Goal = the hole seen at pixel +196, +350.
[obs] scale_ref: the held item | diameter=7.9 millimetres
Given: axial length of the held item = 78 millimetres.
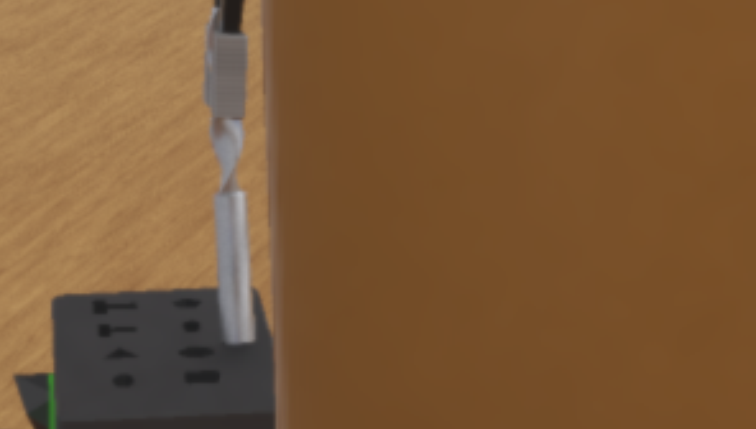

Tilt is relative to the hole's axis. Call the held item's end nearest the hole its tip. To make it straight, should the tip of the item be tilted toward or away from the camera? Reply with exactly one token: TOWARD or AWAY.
AWAY
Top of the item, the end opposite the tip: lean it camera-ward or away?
Camera-ward
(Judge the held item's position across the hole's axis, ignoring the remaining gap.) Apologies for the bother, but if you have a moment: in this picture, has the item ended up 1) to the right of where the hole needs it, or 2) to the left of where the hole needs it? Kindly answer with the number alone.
1
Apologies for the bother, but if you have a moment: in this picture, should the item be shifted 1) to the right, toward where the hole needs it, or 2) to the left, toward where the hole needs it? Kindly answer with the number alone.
2
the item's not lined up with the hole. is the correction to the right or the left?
to the left
